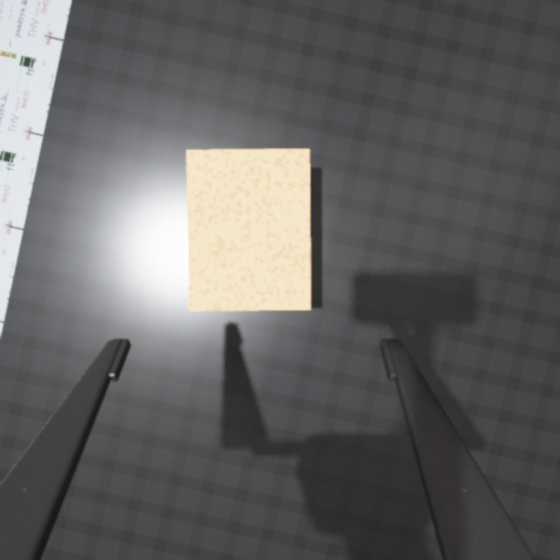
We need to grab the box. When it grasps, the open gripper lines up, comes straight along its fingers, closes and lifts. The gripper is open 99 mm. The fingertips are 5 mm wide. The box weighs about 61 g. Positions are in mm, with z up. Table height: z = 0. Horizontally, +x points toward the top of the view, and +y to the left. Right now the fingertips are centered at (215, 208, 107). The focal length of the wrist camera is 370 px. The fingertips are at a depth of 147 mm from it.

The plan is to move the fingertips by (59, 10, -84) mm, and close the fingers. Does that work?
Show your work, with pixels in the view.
Open fingertips: (168, 220) and (328, 220)
Their height above the table: 24 mm
Way in: clear.
The fingers overlap it by 19 mm from their tips.
Width at the pads: 71 mm
Once gripped, the pads press on it head-on.
Weight: about 61 g
Center of mass: (251, 233)
The pads can hold that.
Answer: Yes

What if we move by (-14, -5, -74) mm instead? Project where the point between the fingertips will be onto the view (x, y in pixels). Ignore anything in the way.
(272, 340)

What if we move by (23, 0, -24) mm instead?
(258, 280)

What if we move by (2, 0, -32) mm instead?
(259, 324)

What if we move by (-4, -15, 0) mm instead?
(293, 350)
